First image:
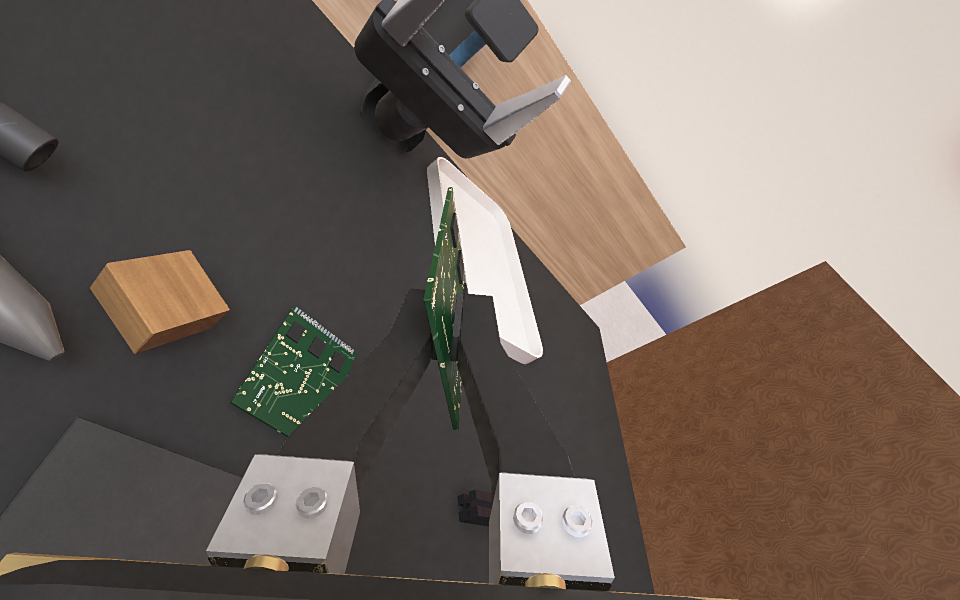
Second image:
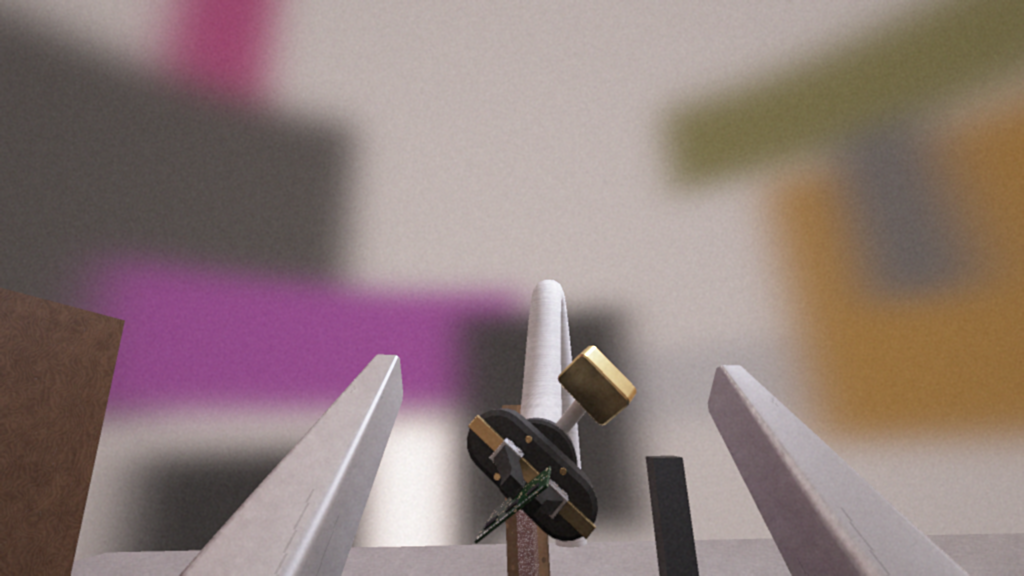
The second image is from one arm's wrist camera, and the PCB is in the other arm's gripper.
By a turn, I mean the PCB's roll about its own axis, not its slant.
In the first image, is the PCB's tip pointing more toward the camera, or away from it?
away
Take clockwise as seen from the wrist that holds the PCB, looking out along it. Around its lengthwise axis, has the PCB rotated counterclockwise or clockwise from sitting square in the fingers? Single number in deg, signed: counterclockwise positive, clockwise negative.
12
